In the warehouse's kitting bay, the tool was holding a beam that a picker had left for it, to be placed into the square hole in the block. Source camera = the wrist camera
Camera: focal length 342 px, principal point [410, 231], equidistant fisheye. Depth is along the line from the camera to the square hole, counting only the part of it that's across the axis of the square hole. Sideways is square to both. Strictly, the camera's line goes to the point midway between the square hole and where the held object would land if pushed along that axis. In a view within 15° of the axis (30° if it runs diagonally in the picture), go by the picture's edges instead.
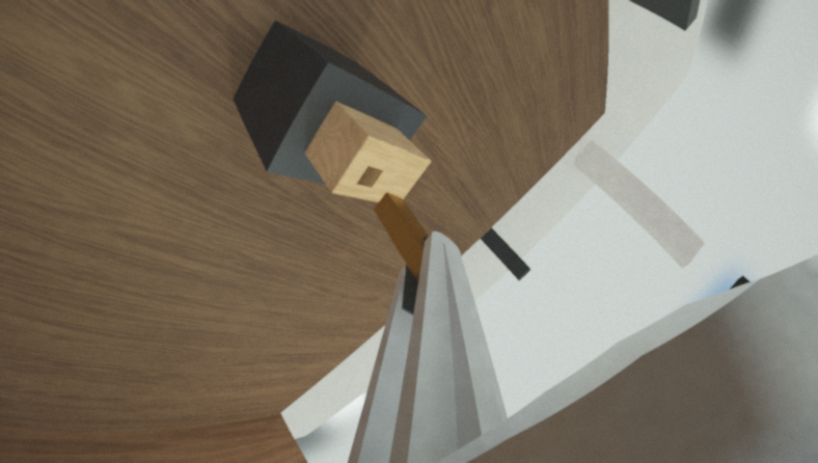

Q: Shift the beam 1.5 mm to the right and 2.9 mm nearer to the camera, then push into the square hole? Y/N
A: No. That move goes the wrong way. Tilt the beam's rear end 5° to the right and 9° further from the camera, pivoting on its tip. Move the beam 1.5 mm to the right and 2.9 mm further from the camera. Then push it straight in.

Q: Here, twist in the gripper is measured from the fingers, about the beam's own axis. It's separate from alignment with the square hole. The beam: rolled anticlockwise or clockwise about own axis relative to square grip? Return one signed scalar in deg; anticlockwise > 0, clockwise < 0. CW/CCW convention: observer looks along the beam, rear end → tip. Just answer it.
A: -1

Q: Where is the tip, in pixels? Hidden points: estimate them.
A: [388, 204]

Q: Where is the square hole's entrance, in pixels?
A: [370, 177]

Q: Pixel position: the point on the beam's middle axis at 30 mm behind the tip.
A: [420, 253]

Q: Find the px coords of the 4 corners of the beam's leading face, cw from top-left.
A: [386, 191], [403, 198], [389, 215], [372, 209]

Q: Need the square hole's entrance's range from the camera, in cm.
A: 16.1 cm

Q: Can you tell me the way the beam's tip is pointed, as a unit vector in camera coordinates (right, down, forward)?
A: [-0.44, -0.66, 0.61]

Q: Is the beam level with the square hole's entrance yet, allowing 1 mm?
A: No

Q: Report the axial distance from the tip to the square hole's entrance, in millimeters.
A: 20.4 mm

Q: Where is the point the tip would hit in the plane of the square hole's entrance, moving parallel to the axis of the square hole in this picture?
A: [364, 176]

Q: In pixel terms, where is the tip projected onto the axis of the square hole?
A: [393, 204]
